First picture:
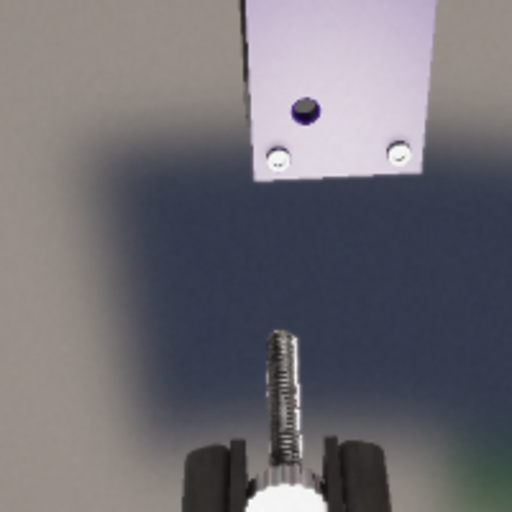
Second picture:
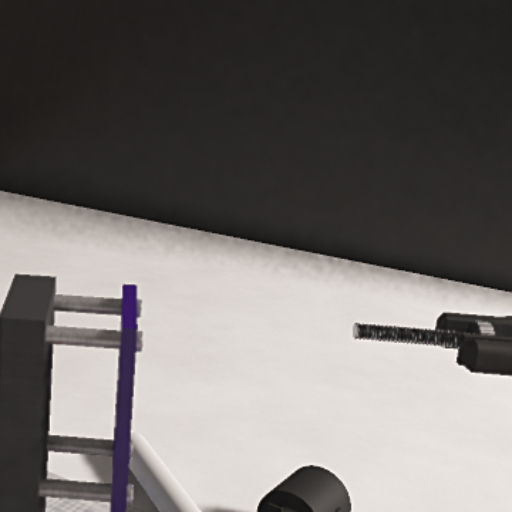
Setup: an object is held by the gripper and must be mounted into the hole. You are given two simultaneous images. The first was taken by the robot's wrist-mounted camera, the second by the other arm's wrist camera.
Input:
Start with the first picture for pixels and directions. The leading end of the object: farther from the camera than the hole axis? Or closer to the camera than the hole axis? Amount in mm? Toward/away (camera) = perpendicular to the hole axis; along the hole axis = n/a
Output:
6.3 mm farther
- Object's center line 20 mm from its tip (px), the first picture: (283, 421)
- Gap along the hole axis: 64.8 mm
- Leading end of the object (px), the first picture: (281, 340)
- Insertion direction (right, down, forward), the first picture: [-0.09, -0.71, 0.70]
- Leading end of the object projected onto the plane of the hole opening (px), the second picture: (135, 315)
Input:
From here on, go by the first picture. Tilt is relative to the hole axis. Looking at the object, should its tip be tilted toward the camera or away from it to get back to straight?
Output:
toward
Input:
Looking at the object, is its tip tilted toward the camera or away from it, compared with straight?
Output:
away
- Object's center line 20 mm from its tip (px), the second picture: (422, 336)
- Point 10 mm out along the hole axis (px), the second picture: (168, 353)
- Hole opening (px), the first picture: (305, 111)
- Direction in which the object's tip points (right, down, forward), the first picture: [-0.04, -0.69, 0.72]
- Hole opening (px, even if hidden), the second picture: (133, 350)
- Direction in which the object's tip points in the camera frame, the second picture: [-1.00, -0.08, 0.03]
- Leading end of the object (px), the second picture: (354, 330)
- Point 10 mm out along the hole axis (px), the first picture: (309, 135)
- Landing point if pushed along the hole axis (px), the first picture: (261, 144)
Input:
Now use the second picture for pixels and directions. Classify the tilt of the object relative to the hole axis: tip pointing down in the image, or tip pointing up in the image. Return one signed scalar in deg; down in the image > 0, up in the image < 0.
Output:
-0.7
